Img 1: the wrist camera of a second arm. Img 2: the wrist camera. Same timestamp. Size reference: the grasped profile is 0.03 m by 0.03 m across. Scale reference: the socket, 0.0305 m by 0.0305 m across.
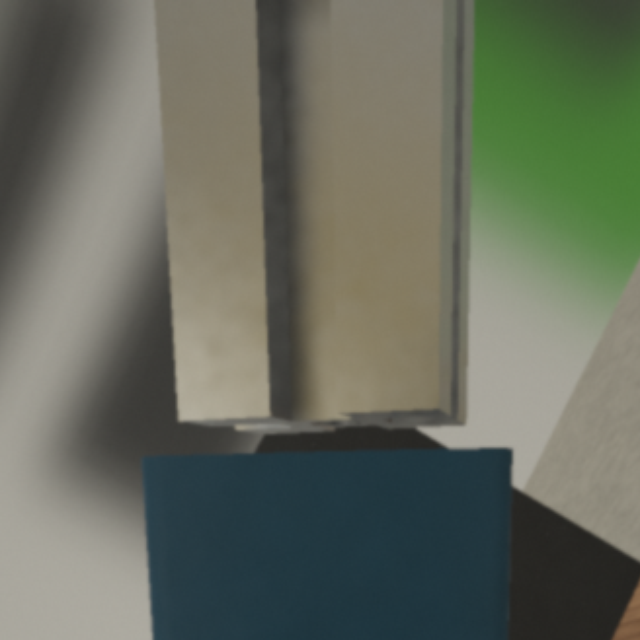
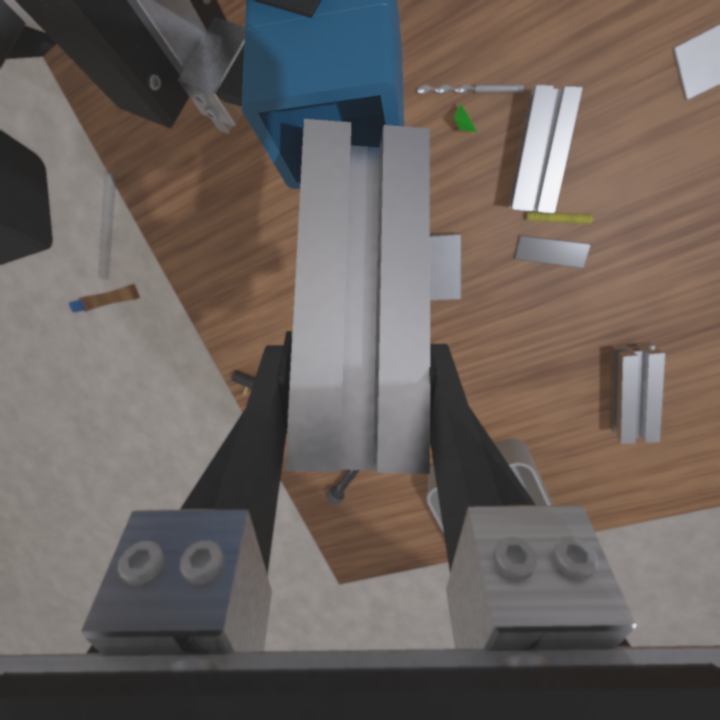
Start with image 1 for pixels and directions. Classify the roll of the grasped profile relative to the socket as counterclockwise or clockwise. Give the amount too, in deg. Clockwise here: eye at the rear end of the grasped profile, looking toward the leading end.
clockwise, 15 degrees

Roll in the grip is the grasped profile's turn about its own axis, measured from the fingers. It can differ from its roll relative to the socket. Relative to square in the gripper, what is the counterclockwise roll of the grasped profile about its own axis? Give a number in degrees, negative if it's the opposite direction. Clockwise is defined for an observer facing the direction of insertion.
-4

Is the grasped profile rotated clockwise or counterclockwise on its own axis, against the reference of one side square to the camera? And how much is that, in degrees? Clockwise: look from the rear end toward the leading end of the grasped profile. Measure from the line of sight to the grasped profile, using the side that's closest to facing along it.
clockwise, 14 degrees

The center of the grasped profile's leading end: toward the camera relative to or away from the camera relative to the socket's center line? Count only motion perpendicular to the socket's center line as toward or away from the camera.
away

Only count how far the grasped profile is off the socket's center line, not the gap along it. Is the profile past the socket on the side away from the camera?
Yes

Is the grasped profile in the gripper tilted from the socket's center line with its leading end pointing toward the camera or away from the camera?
away

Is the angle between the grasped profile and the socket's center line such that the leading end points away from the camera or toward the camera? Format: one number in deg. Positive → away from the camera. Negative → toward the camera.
2

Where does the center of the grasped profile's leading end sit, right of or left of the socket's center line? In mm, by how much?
right, 1.2 mm

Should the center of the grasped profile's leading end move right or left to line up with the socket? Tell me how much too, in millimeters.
left, 1.2 mm
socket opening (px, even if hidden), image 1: [326, 463]
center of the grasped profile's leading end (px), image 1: [335, 423]
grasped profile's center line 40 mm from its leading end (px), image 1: [329, 63]
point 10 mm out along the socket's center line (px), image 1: [324, 375]
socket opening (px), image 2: [332, 144]
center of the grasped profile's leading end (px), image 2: [362, 162]
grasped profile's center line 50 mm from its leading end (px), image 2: [357, 342]
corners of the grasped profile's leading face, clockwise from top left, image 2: [304, 118], [429, 128], [406, 195], [308, 189]
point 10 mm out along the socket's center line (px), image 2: [332, 178]
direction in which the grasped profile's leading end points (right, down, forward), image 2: [0.03, -0.98, 0.17]
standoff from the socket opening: 5.4 mm
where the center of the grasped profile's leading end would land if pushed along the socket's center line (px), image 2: [362, 144]
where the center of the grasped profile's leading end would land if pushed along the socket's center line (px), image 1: [336, 467]
